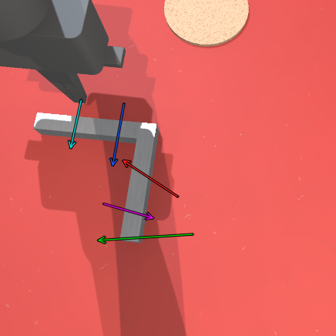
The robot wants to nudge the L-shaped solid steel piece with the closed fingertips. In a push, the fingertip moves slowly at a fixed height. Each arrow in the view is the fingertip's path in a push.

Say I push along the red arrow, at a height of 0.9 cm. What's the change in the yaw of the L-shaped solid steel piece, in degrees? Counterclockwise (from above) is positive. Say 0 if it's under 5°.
0
